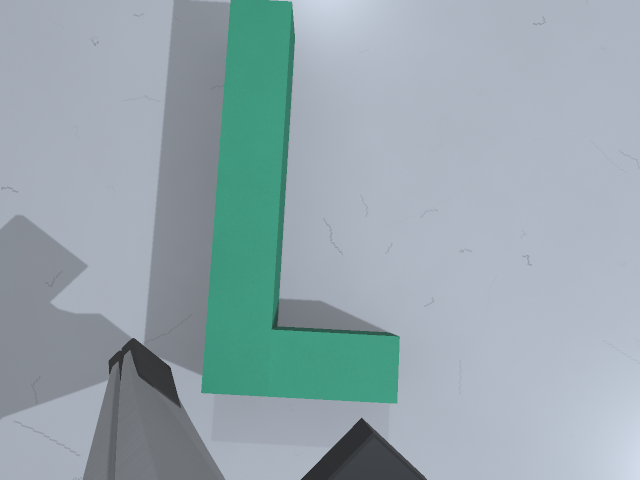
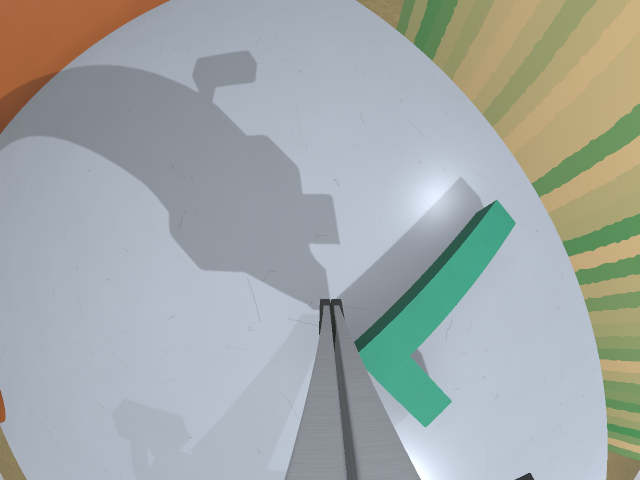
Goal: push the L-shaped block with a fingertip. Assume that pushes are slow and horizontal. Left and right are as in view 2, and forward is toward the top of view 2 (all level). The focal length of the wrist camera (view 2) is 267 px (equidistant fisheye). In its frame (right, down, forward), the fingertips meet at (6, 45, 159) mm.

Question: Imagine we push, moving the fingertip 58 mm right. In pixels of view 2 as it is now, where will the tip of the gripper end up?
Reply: (418, 309)

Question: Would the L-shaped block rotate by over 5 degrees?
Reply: Yes
